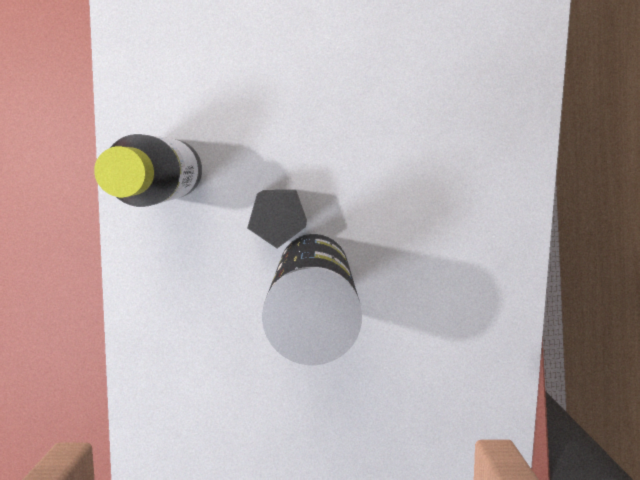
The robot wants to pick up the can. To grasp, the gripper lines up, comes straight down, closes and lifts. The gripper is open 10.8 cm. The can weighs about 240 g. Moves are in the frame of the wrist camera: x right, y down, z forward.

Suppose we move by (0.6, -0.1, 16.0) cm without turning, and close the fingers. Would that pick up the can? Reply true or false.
false

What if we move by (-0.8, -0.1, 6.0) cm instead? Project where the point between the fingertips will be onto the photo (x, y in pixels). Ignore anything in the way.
(275, 399)

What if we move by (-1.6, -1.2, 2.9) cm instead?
(241, 396)

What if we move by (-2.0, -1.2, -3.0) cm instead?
(186, 472)

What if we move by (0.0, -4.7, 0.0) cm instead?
(284, 303)

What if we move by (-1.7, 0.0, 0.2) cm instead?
(227, 465)
